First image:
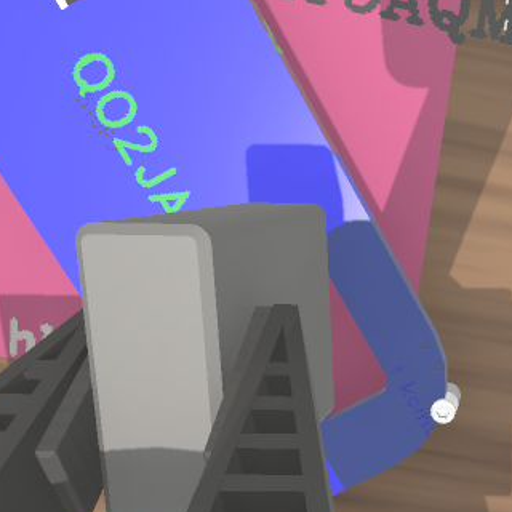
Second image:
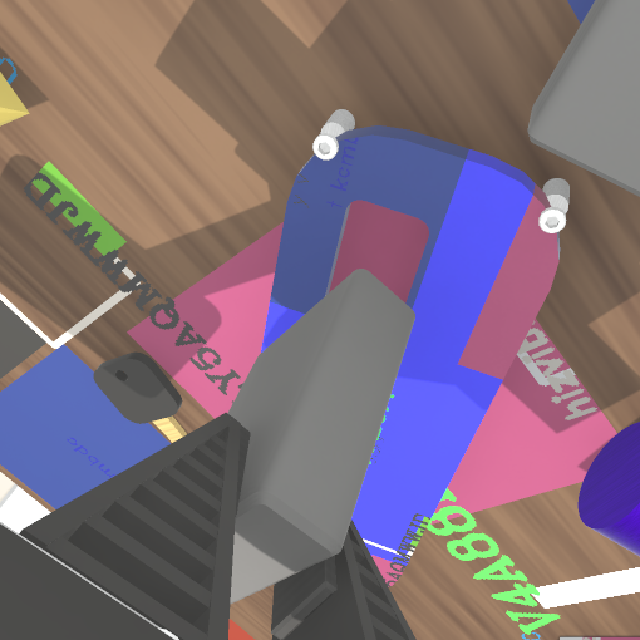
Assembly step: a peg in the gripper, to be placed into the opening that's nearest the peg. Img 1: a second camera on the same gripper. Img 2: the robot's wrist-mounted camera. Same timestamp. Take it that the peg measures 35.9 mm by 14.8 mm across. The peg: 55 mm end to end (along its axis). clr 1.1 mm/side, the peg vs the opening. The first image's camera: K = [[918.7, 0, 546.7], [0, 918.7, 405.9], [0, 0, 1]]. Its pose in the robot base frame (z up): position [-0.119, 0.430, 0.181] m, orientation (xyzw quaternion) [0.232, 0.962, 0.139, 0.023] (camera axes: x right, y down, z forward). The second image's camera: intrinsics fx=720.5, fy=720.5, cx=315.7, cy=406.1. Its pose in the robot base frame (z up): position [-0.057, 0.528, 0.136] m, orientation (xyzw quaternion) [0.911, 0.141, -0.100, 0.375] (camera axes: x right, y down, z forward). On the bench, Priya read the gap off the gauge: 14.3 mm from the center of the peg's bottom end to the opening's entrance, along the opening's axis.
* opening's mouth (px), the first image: (303, 320)
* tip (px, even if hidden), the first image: (288, 310)
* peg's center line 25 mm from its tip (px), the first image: (240, 337)
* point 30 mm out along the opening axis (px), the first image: (257, 356)
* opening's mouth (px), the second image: (368, 288)
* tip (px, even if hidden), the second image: (332, 335)
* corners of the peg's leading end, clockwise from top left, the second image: (263, 356), (363, 268), (412, 312), (307, 391)
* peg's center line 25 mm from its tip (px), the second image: (294, 422)
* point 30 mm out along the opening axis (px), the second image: (328, 378)
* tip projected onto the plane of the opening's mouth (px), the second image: (350, 296)
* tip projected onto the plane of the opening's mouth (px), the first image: (307, 296)
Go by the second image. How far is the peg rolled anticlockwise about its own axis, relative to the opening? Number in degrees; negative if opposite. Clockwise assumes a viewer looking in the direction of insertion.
-28
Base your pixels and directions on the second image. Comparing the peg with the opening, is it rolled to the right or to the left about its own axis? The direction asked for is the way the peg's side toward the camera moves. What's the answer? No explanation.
right
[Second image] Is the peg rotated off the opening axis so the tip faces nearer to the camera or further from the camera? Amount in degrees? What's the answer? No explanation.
2° nearer
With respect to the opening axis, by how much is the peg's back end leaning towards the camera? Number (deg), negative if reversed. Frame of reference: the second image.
-2
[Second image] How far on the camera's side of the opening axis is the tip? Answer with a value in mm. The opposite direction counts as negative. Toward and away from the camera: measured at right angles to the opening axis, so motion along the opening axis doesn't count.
-4
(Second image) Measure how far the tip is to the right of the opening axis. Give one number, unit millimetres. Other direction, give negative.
-3
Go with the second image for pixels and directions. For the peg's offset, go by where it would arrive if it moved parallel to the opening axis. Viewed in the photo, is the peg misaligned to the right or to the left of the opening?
Left
